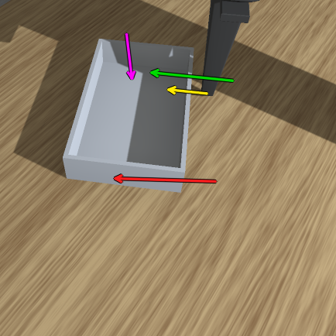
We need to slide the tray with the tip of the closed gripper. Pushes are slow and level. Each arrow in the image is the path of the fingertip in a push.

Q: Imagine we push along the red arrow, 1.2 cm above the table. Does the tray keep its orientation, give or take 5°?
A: No.
